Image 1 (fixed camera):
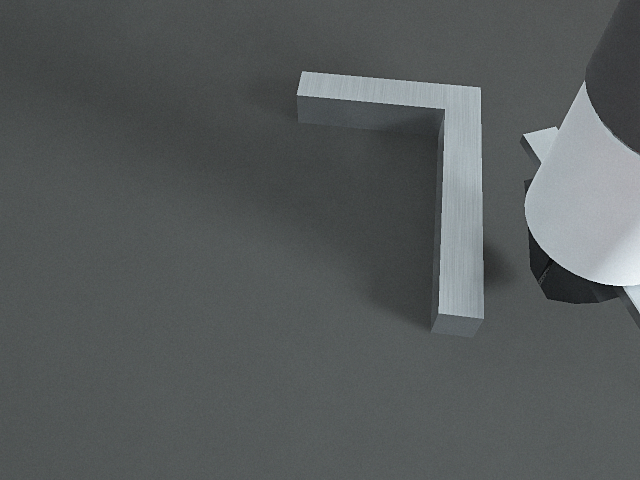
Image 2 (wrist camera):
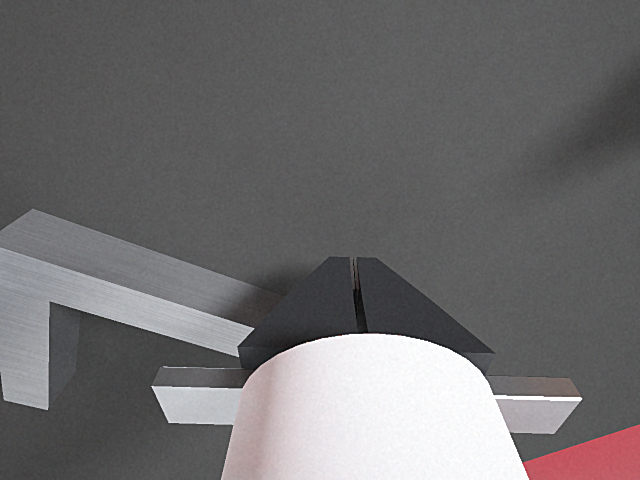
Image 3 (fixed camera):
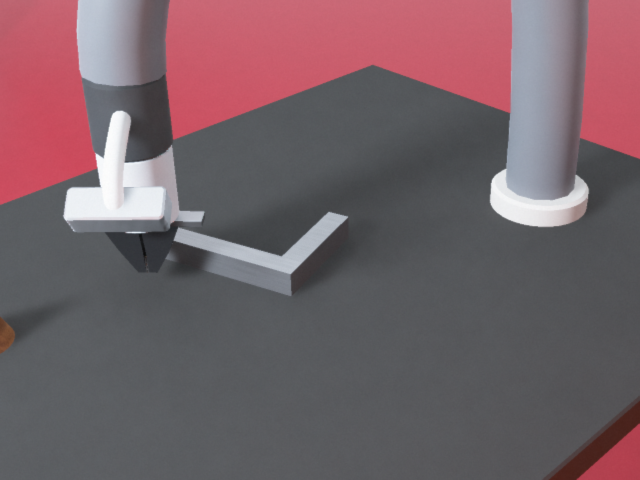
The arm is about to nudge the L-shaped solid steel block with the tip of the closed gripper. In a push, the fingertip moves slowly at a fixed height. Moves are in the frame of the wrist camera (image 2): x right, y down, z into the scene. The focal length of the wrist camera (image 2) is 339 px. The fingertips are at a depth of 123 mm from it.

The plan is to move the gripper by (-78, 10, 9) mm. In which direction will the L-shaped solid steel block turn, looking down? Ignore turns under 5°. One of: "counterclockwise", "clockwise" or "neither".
neither

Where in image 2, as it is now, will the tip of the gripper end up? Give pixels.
(148, 298)
